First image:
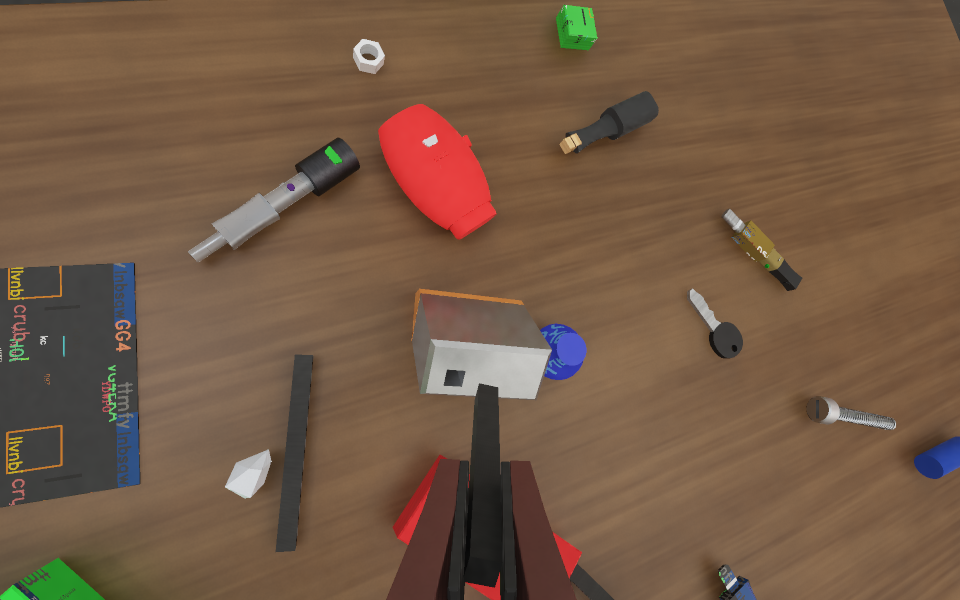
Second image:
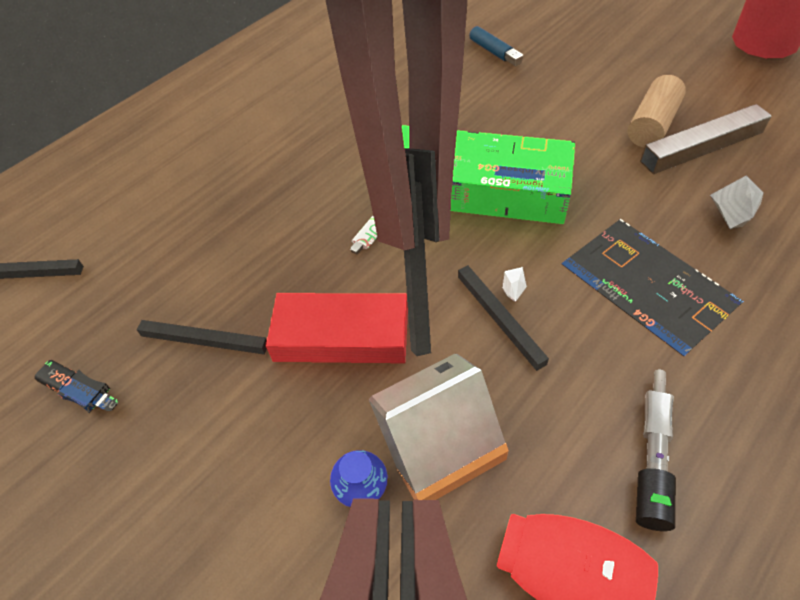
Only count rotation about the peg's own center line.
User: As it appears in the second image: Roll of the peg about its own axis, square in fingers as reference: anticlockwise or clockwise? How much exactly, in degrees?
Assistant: Clockwise, 12.2 degrees
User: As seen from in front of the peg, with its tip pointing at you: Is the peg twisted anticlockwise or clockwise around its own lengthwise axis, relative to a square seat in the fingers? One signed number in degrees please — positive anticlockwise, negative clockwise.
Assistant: 12.2
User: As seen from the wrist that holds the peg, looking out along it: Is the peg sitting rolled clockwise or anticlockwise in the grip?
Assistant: Clockwise
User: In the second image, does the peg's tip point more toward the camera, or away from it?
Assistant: Away
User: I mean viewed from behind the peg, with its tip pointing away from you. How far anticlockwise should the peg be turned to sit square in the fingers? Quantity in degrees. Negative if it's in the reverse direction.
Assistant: 12.2
